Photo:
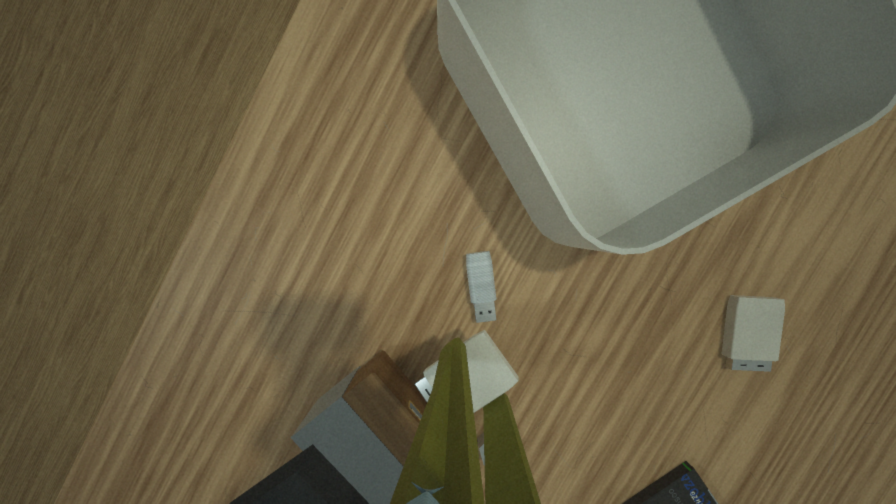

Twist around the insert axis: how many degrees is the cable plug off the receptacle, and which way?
13°, clockwise

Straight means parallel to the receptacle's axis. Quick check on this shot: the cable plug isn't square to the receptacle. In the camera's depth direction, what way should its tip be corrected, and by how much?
Toward the camera, 6°

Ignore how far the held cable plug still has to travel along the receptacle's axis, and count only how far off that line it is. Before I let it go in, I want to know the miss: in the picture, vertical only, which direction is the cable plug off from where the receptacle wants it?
Up

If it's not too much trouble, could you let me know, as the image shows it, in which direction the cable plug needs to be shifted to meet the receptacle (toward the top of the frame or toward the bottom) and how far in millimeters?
Toward the bottom of the frame, 5.8 mm

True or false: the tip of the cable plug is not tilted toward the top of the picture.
False

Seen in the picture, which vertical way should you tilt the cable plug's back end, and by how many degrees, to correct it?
Up, 4°

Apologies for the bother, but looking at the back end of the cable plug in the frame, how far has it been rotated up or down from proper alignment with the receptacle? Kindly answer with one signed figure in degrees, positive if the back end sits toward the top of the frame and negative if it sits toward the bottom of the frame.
-4°

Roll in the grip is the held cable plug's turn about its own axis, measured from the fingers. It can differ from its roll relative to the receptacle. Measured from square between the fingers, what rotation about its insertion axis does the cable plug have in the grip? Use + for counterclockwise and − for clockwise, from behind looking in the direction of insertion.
-16°

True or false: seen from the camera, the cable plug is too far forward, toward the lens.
True
